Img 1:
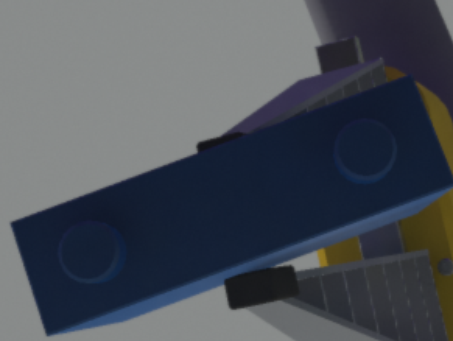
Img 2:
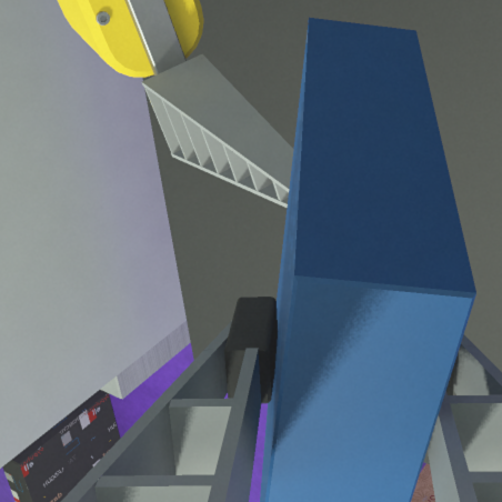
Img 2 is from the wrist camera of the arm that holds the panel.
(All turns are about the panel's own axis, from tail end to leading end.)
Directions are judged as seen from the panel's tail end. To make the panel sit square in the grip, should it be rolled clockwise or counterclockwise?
Counterclockwise
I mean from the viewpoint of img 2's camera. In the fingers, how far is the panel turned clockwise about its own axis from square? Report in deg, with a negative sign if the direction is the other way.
+8
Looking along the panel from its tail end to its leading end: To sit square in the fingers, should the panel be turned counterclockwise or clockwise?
Counterclockwise
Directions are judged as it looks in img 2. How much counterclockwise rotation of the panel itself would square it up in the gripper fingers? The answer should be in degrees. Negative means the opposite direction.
+8
